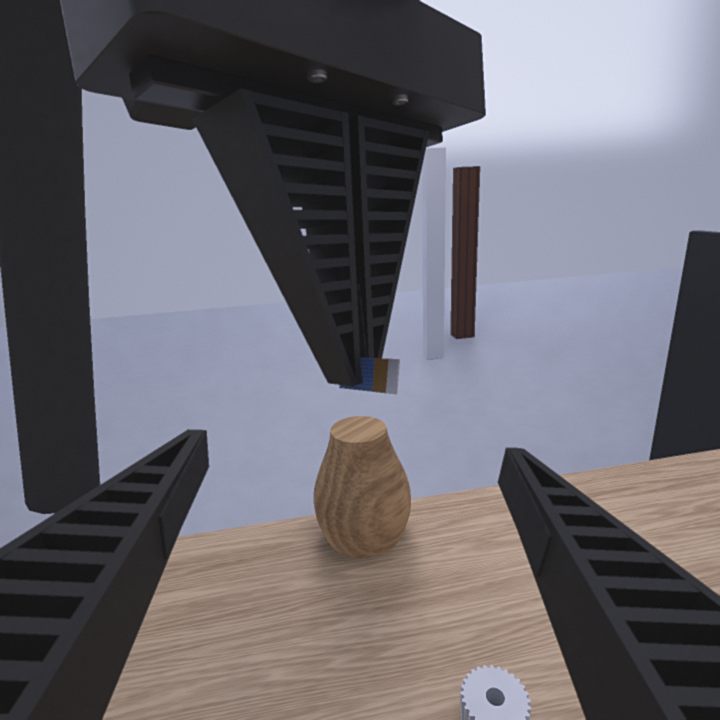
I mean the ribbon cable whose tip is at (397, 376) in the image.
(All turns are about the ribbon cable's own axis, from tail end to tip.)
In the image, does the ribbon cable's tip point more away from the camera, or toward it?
toward

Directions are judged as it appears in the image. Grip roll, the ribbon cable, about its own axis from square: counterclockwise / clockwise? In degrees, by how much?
17° clockwise
